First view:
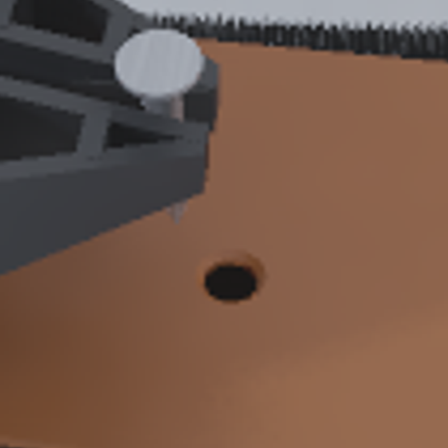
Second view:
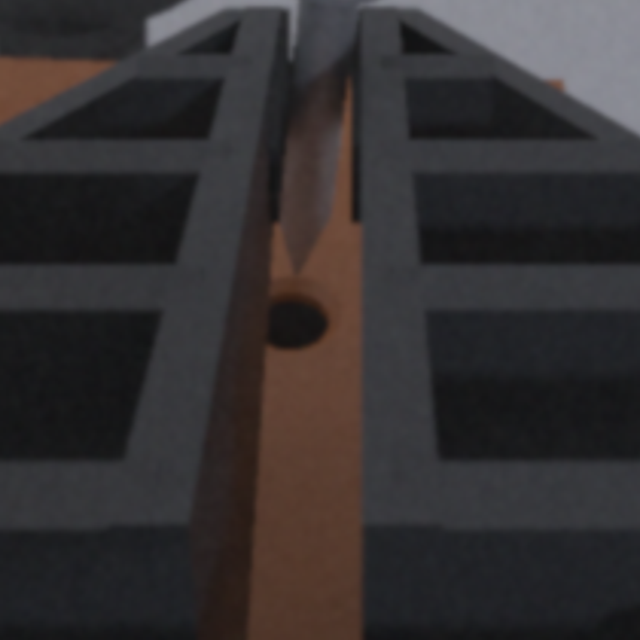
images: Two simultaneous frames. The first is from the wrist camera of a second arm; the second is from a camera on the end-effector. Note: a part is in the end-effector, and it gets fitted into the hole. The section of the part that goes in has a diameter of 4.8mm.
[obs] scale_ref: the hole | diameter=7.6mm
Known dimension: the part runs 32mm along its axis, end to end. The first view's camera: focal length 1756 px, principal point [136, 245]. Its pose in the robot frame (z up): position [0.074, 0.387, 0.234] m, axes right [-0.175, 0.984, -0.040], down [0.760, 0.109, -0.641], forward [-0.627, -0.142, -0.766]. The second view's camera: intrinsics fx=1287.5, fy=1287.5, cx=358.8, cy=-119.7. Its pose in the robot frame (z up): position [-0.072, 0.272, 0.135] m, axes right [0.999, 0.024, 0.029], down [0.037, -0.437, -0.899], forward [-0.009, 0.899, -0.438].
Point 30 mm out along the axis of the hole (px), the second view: [292, 51]
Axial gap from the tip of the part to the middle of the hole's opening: 11.8 mm
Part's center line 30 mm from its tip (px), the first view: [159, 75]
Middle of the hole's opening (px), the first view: [230, 276]
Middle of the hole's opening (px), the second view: [290, 312]
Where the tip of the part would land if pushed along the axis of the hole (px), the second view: [295, 370]
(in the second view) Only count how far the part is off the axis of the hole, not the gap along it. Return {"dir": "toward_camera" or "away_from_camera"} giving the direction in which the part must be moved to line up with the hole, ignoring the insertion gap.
{"dir": "away_from_camera"}
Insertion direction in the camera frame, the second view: [-0.03, 0.90, 0.44]
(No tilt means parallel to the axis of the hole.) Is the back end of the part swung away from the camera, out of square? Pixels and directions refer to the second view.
No
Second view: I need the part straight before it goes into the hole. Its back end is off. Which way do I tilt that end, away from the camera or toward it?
Away from the camera.
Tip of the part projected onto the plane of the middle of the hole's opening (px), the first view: [178, 275]
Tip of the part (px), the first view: [176, 221]
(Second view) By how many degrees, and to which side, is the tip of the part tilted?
5° to the left
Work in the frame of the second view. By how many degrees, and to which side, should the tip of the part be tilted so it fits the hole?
5° to the right
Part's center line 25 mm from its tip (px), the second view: [324, 38]
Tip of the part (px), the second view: [296, 272]
